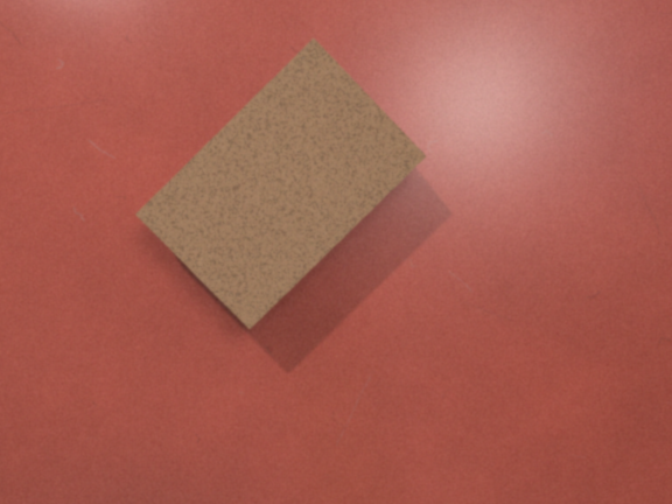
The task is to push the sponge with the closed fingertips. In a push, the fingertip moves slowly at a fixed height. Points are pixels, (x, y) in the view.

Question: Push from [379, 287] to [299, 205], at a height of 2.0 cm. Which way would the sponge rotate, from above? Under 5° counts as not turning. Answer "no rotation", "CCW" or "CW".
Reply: no rotation
